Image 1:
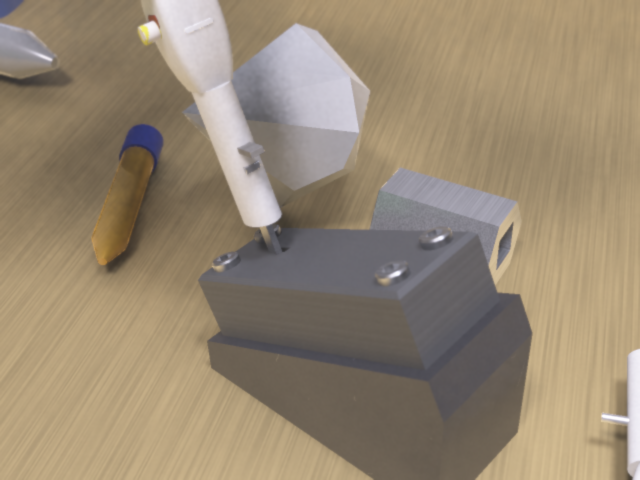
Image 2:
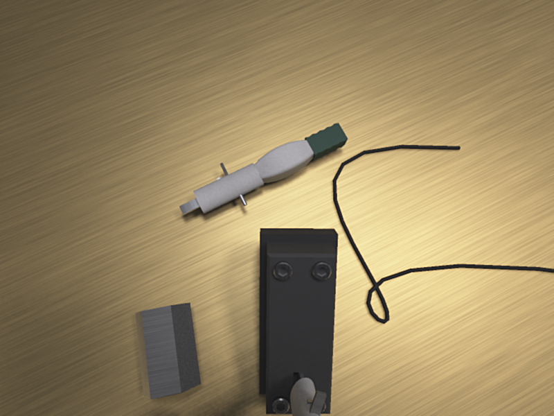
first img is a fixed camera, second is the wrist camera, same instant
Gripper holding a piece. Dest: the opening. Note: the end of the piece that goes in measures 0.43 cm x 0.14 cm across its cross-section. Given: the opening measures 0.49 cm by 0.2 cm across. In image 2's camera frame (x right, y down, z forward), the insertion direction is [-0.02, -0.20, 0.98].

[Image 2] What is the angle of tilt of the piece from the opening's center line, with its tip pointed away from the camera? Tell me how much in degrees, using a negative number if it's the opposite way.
+4
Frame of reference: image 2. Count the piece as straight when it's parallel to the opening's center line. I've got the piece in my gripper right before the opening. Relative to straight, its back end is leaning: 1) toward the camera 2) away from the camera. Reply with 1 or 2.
1
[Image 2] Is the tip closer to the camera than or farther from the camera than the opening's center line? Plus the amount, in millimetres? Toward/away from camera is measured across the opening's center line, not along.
0.2 mm farther
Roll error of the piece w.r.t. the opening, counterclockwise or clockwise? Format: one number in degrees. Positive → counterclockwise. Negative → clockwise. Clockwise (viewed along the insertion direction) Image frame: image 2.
-17
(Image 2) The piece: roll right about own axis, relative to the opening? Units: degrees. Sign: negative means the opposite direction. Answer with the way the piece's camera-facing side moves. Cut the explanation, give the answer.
+17
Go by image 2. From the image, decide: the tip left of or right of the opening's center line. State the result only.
Right
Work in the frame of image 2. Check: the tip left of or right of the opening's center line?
Right
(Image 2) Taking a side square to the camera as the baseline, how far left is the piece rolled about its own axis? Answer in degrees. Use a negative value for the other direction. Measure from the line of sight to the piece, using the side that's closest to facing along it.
-27
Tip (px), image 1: (275, 251)
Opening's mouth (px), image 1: (280, 249)
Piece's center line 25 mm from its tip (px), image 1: (235, 149)
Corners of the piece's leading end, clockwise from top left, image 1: (268, 250), (274, 247), (282, 252), (277, 255)
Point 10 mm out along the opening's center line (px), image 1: (263, 209)
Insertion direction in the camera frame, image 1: [0.35, 0.88, 0.33]
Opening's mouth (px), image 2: (295, 378)
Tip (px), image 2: (299, 378)
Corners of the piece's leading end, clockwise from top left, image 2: (299, 373), (303, 374), (299, 384), (296, 383)
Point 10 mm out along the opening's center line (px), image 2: (297, 397)
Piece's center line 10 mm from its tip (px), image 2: (302, 395)
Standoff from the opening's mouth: 0.3 mm
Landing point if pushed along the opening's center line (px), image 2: (299, 378)
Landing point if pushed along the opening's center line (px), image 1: (276, 252)
